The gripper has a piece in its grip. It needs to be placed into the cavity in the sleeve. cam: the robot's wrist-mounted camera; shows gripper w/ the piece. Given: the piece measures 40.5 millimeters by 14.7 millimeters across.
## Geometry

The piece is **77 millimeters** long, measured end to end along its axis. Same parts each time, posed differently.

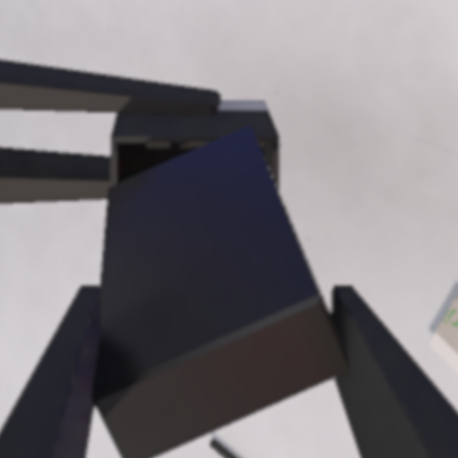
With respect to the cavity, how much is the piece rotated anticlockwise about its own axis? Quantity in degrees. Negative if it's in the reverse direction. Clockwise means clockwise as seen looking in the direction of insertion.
24
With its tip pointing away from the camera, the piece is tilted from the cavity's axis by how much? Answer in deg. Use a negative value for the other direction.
-3
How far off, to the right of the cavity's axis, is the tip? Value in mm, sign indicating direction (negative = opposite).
-1.4
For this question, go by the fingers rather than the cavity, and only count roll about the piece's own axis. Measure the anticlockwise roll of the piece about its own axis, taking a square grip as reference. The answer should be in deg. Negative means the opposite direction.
24
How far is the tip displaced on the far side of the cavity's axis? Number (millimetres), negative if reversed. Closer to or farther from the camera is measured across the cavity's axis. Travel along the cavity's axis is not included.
-2.1
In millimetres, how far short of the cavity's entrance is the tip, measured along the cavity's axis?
9.5 mm

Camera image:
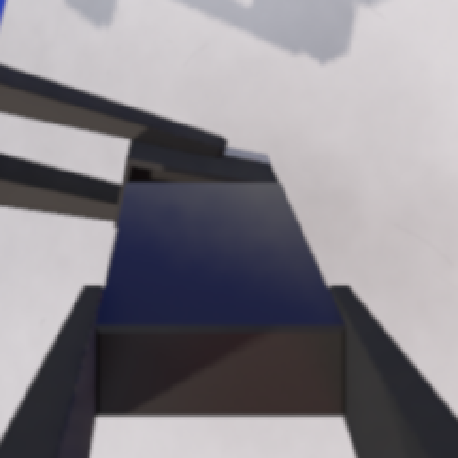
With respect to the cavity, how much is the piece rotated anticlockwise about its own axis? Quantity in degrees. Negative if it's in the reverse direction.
10
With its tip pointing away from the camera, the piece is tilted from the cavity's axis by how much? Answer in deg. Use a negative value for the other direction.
0
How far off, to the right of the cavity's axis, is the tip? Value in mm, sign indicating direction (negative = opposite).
1.6
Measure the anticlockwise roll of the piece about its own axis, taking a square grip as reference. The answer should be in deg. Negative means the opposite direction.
0
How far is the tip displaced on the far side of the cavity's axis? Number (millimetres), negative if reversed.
-7.2
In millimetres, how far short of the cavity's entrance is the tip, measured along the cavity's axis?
23.6 mm

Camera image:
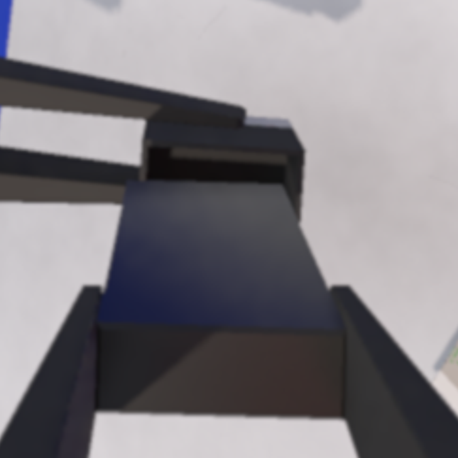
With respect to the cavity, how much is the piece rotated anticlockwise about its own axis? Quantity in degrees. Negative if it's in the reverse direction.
2
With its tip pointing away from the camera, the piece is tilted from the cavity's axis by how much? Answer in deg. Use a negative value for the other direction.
2
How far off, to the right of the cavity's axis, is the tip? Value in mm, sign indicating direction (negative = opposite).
-5.7
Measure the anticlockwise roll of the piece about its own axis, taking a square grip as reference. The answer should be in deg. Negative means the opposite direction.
-2
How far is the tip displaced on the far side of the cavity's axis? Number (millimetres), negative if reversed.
1.7
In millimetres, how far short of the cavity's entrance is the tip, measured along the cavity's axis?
15.6 mm

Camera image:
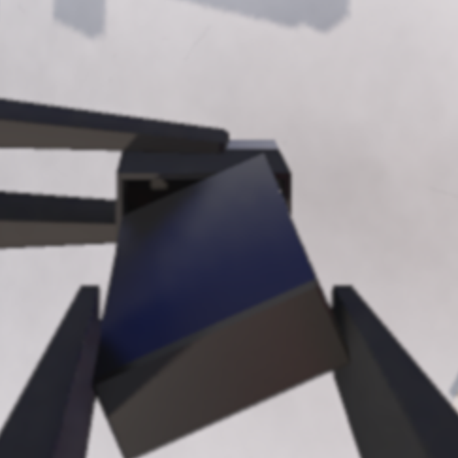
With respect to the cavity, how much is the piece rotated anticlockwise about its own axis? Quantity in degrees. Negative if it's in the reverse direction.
24
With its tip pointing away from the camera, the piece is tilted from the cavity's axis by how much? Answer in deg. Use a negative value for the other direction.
0
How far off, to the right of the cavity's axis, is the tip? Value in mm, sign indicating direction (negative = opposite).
0.1
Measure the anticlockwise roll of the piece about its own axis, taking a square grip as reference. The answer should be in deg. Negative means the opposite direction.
24
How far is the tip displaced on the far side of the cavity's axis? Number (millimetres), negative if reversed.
-0.9
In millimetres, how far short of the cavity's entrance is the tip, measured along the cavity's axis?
0.6 mm

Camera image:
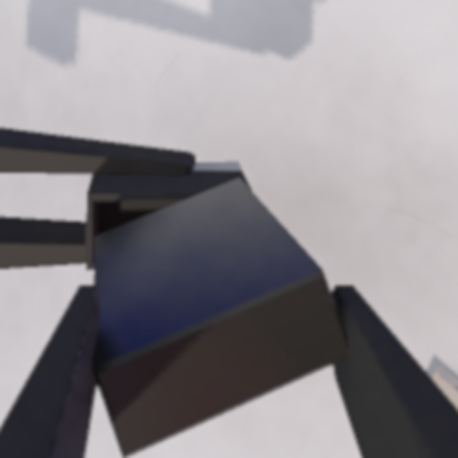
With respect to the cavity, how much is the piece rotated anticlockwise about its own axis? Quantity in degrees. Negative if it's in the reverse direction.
20
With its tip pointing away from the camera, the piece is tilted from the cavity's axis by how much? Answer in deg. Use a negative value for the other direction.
3
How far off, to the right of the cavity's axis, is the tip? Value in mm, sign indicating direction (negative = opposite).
1.9
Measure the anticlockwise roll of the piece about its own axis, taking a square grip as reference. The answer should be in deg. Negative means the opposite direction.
20
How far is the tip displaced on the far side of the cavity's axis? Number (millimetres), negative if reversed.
-3.5
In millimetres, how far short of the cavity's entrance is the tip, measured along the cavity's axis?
12.3 mm

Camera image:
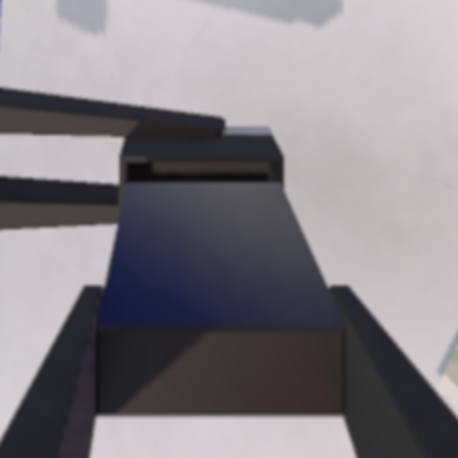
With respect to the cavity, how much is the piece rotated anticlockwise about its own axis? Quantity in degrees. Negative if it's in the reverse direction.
0
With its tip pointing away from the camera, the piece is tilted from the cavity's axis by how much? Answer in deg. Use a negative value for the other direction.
0
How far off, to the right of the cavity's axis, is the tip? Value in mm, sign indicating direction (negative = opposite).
0.0
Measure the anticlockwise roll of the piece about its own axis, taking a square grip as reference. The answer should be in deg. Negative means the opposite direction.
0
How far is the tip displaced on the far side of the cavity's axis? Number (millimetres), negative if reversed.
0.0
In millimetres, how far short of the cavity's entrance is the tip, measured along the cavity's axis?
13.8 mm

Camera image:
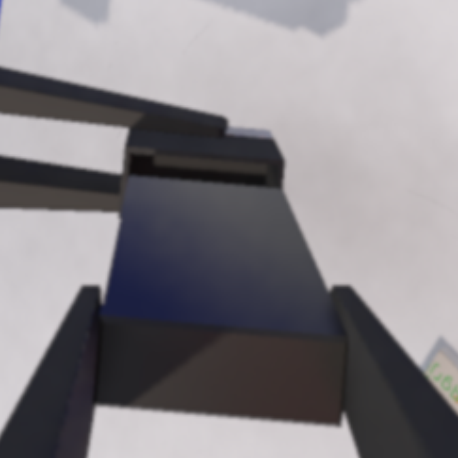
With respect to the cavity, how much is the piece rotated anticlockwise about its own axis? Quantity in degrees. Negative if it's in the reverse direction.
0
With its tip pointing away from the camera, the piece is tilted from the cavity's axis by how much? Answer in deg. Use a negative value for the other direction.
0
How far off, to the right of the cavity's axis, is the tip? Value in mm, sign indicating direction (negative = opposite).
-0.2
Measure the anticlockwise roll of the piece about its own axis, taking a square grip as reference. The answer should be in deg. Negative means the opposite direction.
-5
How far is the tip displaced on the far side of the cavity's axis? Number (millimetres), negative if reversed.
-0.5
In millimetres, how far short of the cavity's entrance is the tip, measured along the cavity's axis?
18.2 mm

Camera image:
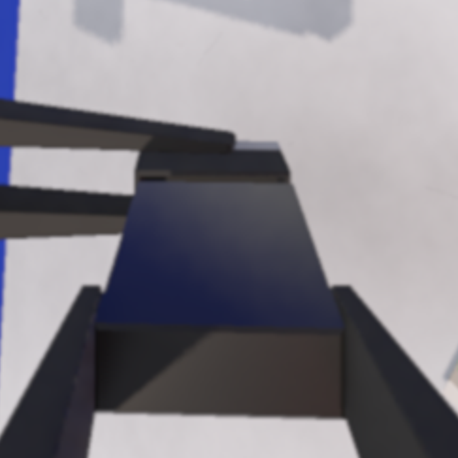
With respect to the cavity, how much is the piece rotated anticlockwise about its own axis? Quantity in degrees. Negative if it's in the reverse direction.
0
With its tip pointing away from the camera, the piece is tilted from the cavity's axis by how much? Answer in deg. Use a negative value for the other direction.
0
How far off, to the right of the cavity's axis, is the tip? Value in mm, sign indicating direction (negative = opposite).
0.8
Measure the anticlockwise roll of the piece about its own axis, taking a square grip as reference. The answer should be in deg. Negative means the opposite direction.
0
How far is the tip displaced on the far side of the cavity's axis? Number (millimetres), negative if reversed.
-7.4
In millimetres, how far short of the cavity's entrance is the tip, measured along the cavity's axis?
25.0 mm
